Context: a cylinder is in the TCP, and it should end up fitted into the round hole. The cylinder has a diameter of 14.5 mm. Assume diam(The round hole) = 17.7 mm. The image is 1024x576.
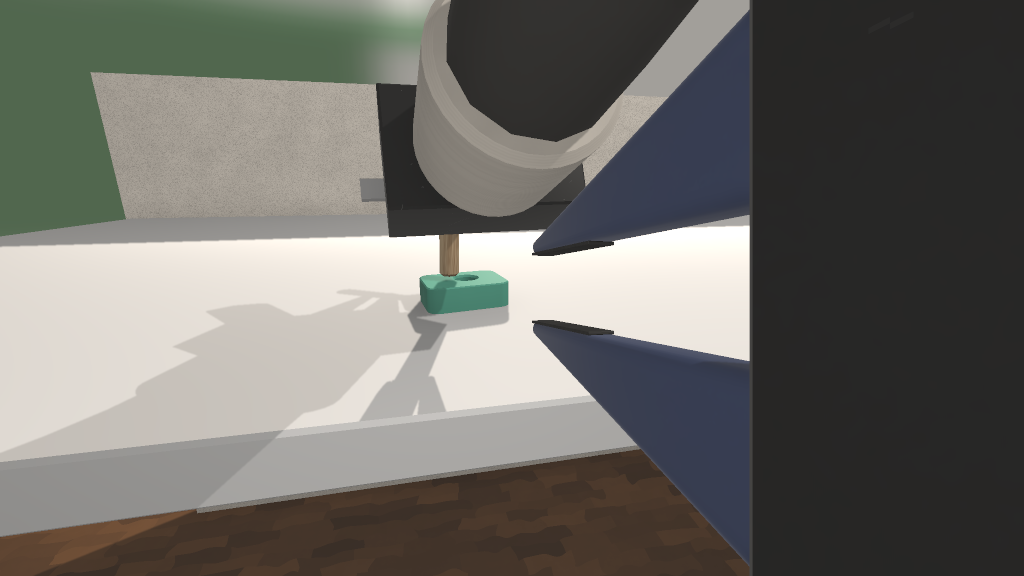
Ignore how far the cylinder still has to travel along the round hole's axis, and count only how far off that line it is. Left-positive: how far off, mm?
13 mm
